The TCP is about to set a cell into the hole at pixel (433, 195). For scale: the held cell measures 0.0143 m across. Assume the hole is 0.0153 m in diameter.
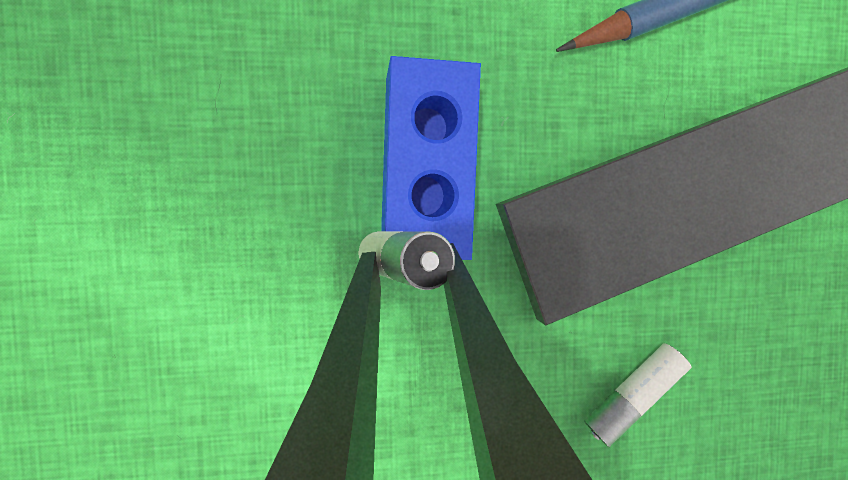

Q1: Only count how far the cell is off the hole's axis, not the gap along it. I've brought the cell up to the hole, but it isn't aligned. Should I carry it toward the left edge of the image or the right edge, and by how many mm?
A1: The right edge, 19.2 mm

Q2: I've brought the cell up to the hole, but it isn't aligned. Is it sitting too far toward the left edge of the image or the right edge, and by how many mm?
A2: The left edge, 19.2 mm

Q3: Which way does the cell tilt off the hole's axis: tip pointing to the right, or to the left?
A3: Left

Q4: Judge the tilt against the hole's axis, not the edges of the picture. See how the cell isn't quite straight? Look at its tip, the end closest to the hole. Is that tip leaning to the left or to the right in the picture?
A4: Left

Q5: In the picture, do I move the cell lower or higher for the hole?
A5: Move it higher in the picture.

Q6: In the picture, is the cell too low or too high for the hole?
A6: It's too low in the picture.

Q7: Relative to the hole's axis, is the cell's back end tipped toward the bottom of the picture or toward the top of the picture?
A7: Up

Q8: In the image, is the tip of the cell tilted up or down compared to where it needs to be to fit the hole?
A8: down
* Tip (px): (379, 252)
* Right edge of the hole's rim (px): (455, 195)
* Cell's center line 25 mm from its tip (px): (399, 256)
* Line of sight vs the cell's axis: 14°
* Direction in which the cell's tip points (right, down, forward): [-0.34, -0.01, 0.94]
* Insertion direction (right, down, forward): [-0.13, -0.07, 0.99]

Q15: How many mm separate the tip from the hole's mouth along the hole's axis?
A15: Unclear when looking along the axis: probably 0 to 17 mm. A look from the side would settle it.
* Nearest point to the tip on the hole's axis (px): (434, 195)
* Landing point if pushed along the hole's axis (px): (378, 251)
